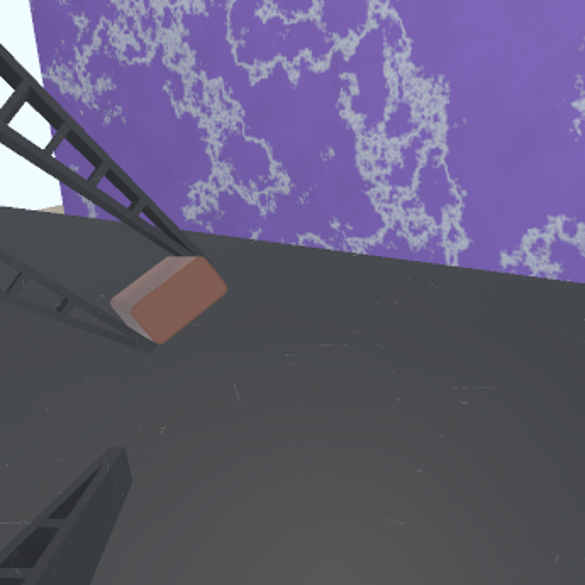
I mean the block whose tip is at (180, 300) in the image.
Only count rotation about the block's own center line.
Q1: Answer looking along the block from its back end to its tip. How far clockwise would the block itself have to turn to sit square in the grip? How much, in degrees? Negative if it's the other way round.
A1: 18.1
